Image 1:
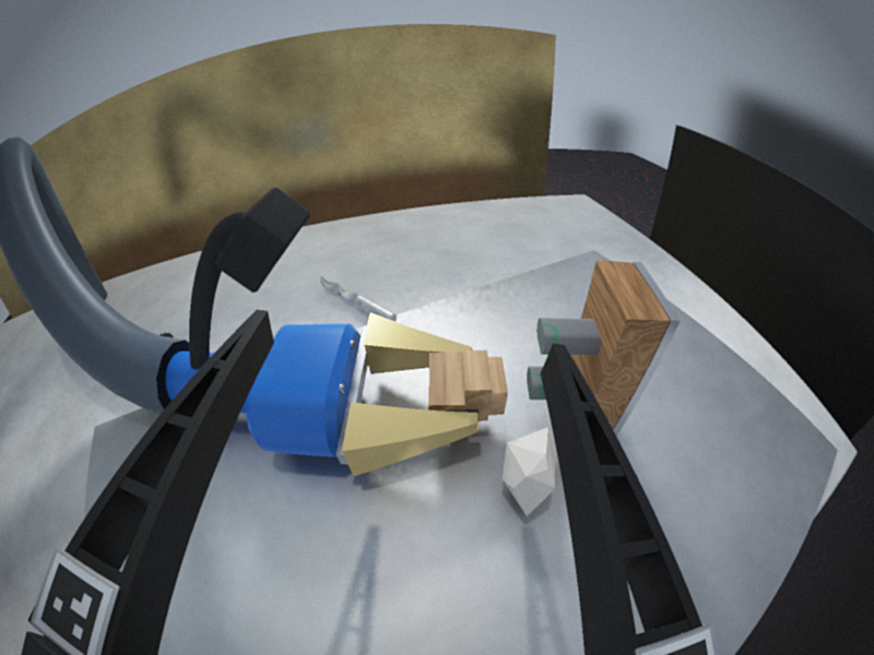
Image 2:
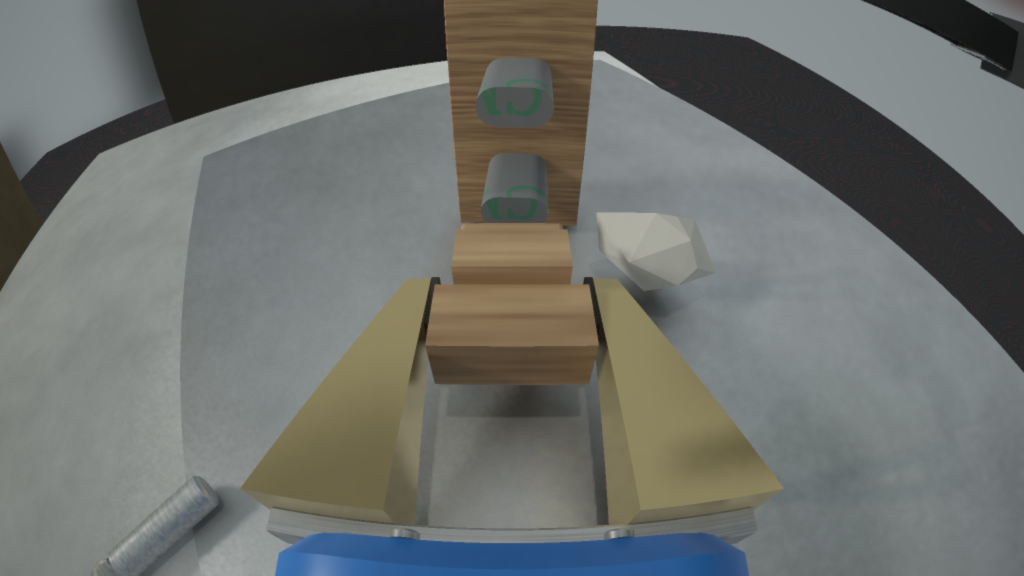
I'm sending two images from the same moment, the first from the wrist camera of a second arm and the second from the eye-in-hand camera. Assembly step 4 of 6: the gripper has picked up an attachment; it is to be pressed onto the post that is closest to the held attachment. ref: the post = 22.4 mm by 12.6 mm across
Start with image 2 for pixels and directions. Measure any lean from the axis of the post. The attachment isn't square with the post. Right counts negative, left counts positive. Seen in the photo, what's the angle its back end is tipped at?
-3°
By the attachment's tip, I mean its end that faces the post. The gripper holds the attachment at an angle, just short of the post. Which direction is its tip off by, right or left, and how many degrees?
Left, 3 degrees
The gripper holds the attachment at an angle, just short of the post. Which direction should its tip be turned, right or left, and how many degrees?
Right, 3 degrees
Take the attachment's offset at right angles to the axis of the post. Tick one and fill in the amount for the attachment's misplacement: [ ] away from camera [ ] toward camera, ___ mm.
Away from camera, 2.1 mm
